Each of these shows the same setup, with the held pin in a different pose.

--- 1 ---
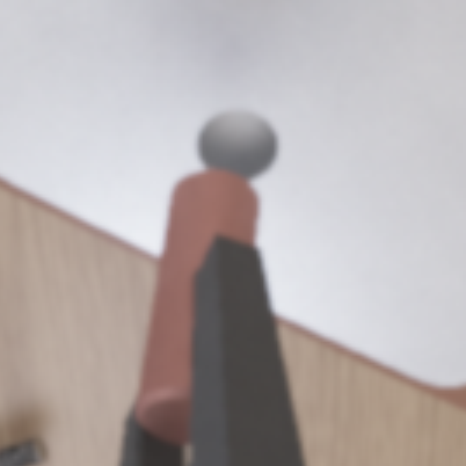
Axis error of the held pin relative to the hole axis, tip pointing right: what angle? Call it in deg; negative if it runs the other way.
3

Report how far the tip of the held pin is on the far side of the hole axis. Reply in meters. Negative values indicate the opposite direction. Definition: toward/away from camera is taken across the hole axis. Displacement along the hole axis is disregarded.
-0.0049

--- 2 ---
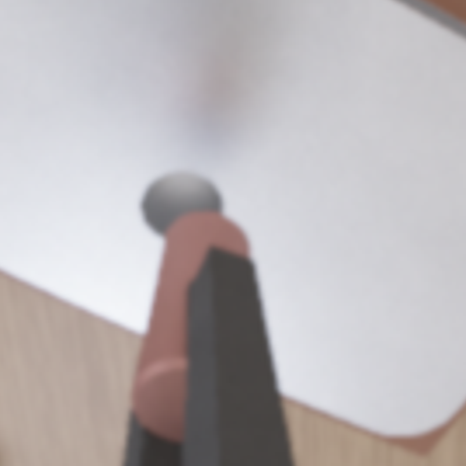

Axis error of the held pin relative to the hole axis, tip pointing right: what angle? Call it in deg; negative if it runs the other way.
5

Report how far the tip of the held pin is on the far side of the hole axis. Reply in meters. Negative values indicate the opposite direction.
-0.0031

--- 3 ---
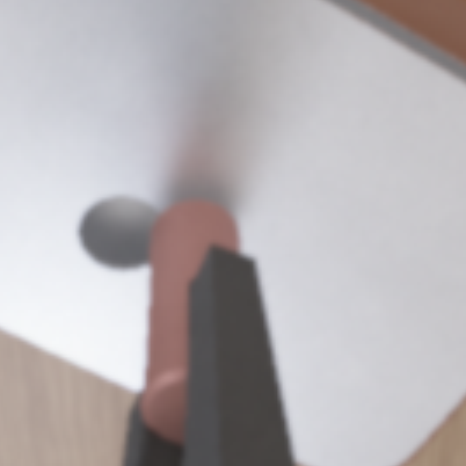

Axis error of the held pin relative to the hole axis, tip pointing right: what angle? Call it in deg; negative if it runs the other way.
0

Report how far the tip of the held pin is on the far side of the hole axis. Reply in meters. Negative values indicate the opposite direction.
-0.0023

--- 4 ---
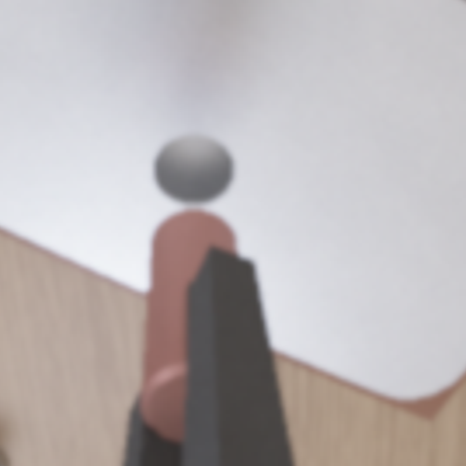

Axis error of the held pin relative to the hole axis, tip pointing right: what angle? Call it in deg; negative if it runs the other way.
0

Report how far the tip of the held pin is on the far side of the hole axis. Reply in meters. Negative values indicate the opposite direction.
0.0000

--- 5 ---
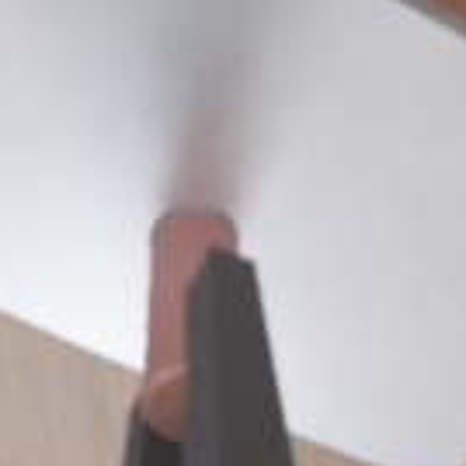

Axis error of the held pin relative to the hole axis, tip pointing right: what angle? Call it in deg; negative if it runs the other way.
0

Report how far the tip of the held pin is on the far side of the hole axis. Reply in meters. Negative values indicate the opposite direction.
0.0000

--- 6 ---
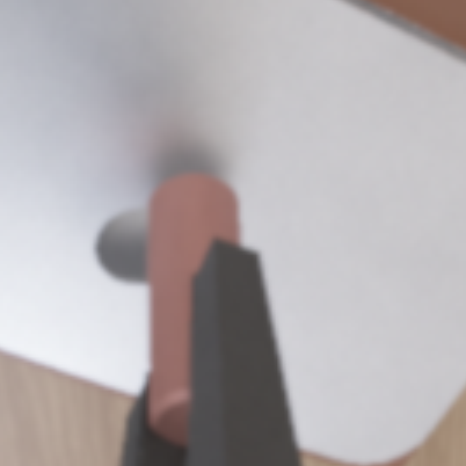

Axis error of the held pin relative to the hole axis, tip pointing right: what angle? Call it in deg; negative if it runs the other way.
10

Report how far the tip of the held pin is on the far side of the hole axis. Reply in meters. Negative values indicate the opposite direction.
-0.0075

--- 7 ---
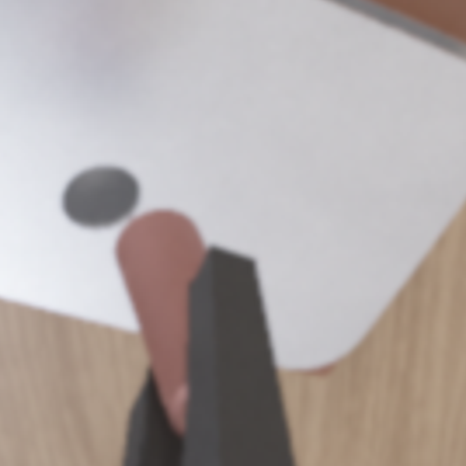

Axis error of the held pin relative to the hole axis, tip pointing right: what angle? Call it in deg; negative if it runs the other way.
-2

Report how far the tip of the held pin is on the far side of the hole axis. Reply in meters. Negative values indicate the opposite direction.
-0.0073

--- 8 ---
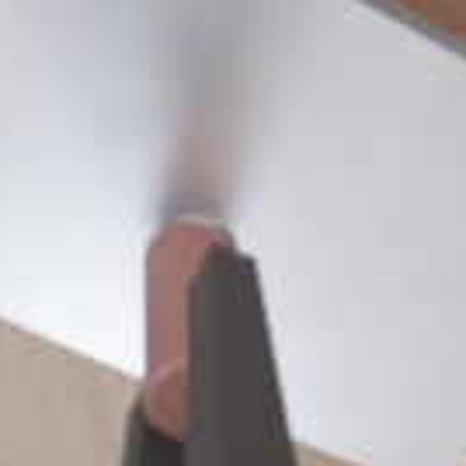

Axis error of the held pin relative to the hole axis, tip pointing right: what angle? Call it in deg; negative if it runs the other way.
-2

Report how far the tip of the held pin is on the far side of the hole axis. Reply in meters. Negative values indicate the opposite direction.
-0.0016
